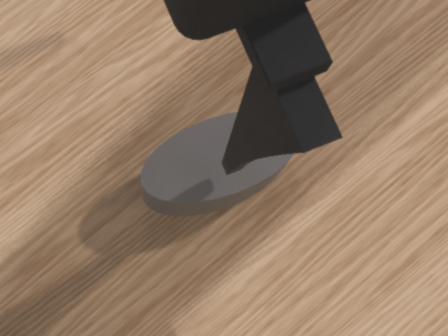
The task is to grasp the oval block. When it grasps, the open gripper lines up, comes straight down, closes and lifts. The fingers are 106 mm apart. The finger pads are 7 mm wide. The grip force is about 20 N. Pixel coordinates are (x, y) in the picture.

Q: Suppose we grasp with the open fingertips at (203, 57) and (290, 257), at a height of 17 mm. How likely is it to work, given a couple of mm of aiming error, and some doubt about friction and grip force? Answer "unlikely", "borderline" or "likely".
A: likely
